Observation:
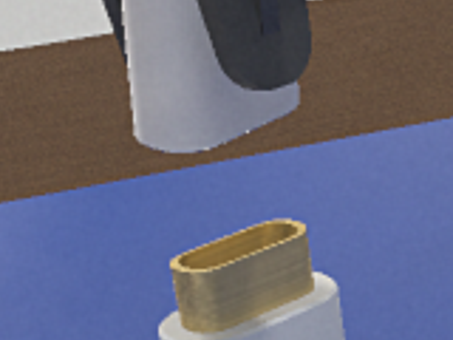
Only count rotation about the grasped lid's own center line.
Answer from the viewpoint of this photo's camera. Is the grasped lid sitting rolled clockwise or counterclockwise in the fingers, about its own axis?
counterclockwise

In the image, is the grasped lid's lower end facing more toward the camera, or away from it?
away

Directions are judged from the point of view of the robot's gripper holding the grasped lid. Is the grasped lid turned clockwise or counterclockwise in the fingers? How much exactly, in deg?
counterclockwise, 9 deg
